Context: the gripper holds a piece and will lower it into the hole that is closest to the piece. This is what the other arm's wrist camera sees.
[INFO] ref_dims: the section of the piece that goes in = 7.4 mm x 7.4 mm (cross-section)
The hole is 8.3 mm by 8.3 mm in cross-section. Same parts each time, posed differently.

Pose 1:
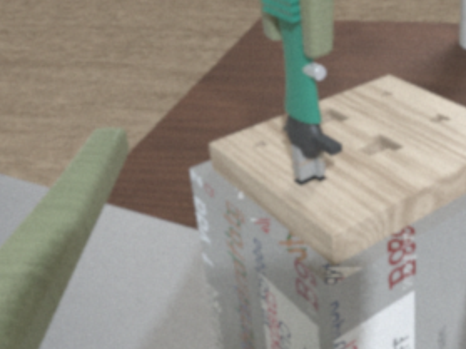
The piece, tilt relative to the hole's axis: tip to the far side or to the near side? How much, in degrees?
0°

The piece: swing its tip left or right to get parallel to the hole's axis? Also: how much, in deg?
0°

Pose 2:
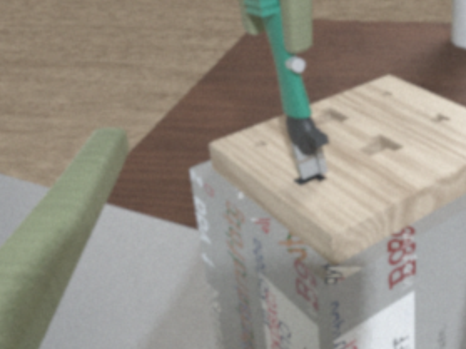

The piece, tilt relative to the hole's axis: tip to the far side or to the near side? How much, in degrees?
8° to the near side

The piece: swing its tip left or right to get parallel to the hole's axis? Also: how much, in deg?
8° left

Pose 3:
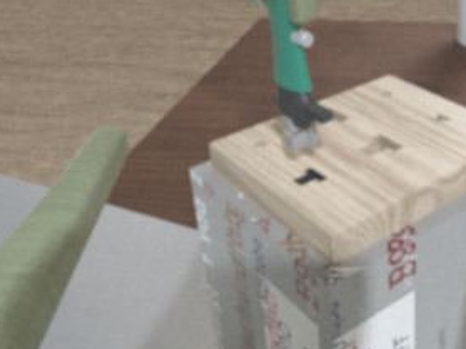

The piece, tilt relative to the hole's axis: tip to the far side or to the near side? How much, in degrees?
1° to the far side

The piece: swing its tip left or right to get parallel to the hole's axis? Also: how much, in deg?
2° left

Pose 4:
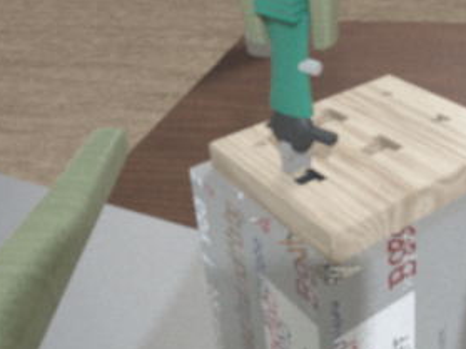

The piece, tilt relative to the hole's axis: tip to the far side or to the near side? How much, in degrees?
3° to the far side

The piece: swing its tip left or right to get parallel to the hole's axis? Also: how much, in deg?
2° right
